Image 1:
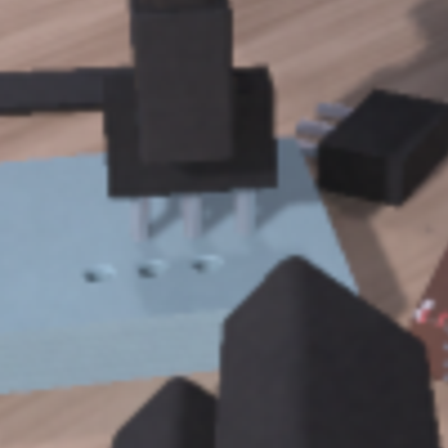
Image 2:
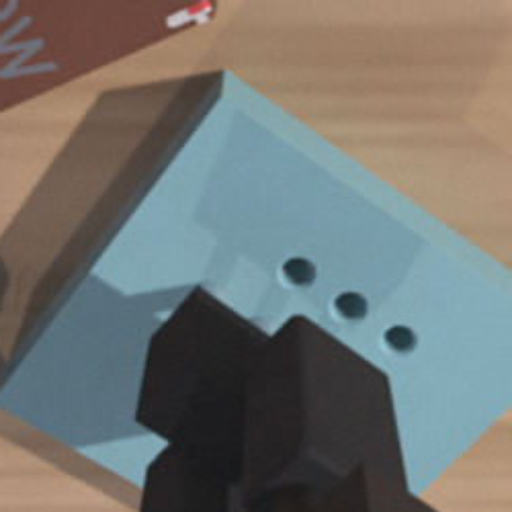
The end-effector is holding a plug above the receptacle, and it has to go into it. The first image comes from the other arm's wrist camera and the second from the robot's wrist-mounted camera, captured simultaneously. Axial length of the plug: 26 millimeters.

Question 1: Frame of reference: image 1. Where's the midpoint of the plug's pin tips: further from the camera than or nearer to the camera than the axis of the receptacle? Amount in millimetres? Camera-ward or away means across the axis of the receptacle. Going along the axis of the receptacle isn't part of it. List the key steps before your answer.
Image 1: leading end at [193, 233], receptacle at [153, 268]
Image 2: leading end at [260, 327], receptacle at [348, 307]
Let g be the gap along the axis, d the offset away from image 1's camera, and s the offset to the right in image 1
s ≈ 6.3 mm
In image 1 it looks 4.9 mm out along the axis: 0.85 g + 0.52 d - 0.01 s = 4.9
In image 2 it looks -11.2 mm across the axis (right is positive): -0.76 d - 0.65 s = -11.2
Solving: g = 0.1 mm, d = 9.3 mm
=> Further, 9.3 mm
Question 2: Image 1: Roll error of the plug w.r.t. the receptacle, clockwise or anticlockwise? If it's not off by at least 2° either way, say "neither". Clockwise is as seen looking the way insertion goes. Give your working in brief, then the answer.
Across its leading end, its midline runs from [132, 238] to [254, 229]
Matched to the receptacle, that would run from [132, 239] to [254, 227]
So it's rolled about 3° clockwise
=> Clockwise
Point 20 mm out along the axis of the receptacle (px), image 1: [146, 147]
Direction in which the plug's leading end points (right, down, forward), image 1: [0.02, 0.89, 0.45]
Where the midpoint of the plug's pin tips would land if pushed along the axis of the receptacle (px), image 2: [260, 327]
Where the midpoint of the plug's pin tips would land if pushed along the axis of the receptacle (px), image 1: [193, 234]
